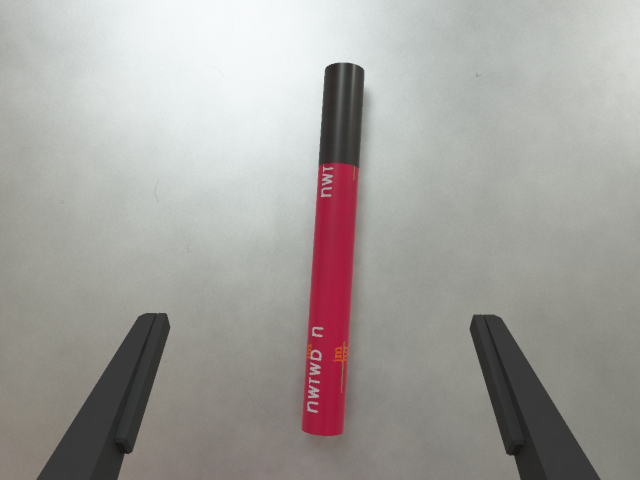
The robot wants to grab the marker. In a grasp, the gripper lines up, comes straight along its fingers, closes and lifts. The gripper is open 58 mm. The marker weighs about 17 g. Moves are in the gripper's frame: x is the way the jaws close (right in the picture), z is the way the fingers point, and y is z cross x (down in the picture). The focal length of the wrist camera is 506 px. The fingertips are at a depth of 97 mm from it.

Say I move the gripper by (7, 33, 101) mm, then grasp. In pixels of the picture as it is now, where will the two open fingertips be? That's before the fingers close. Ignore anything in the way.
(264, 182) and (413, 183)

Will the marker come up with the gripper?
Yes.

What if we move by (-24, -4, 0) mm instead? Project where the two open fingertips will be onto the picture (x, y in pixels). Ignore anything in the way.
(39, 303) and (349, 304)

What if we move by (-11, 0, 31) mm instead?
(154, 222) and (395, 223)

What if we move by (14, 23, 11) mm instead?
(256, 351) and (500, 352)

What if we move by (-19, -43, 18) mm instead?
(33, 63) and (378, 65)

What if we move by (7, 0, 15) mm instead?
(219, 267) and (488, 268)

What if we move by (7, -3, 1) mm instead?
(204, 305) and (510, 307)

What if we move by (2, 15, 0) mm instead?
(190, 368) and (464, 369)

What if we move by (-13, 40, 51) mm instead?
(188, 284) and (369, 285)
